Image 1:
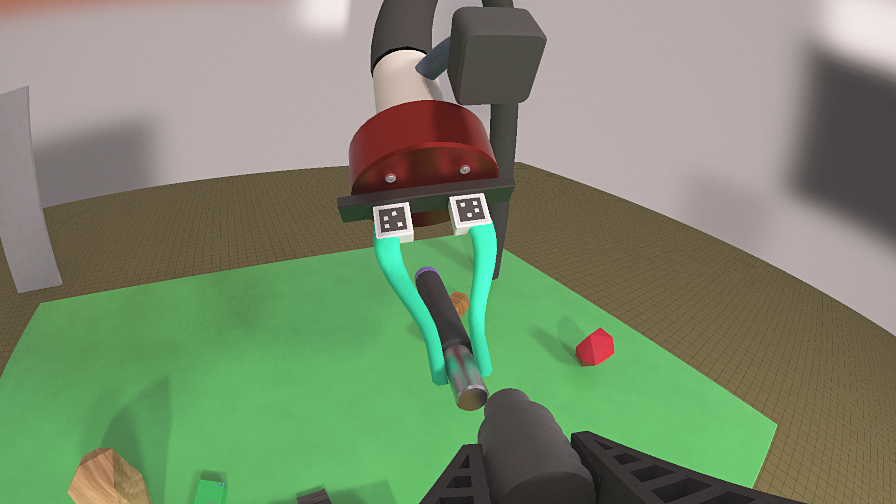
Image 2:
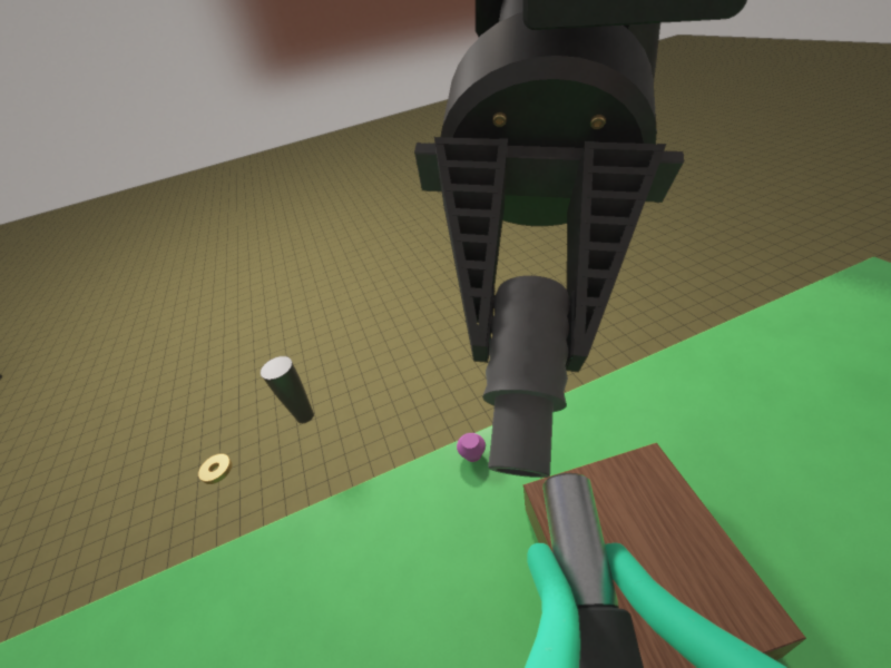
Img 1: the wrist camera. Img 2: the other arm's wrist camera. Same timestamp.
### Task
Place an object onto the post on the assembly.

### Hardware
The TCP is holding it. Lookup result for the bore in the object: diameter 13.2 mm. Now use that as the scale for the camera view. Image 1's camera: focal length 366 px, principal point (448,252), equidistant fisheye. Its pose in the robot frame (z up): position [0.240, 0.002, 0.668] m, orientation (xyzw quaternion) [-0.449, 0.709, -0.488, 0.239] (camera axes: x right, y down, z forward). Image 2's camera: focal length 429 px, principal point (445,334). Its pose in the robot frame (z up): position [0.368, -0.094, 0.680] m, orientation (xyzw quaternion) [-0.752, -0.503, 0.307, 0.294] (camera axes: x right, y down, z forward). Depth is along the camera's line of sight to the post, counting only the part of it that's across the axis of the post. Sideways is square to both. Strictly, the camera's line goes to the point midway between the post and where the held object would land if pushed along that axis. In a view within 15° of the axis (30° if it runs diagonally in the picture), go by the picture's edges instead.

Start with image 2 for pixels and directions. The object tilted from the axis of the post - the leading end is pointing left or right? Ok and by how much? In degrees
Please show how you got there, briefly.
Leading end at (518,472)
50 mm back along its center line: (529,319)
If it were straight, that would be at (502,341)
The difference has a component of 30.2 px right
At about 2.87 px/mm, that's 30.2 / 2.87 = 10.5 mm
Its tail end leans asin(10.5 / 50) = 12° that way, so its leading end points left
So: 12° left

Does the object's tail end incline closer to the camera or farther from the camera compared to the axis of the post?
closer

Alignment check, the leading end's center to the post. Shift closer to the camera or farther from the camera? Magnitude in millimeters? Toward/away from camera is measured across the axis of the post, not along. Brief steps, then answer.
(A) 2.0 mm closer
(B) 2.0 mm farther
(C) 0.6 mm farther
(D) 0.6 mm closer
Image 2: leading end at (518,472), post at (565,481)
Image 1: leading end at (507,409), post at (473,399)
Let g be the gap along the axis, d the offset away from image 2's camera, and s the offset to the right in image 2
s ≈ -12.7 mm
In image 2 it looks 3.7 mm out along the axis: 0.93 g - 0.36 d - 0.02 s = 3.7
In image 1 it looks 8.4 mm out along the axis: 0.67 g + 0.67 d - 0.32 s = 8.4
Solving: g = 4.5 mm, d = 2.0 mm
So: A
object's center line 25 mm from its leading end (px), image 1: (520,441)
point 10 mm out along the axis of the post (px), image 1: (480,417)
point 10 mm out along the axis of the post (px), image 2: (559,447)
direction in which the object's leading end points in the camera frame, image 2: [-0.14, 0.91, -0.39]
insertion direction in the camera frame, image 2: [0.00, 0.76, -0.66]
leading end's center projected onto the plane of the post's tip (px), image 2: (520,487)
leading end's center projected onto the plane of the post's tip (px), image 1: (504,402)
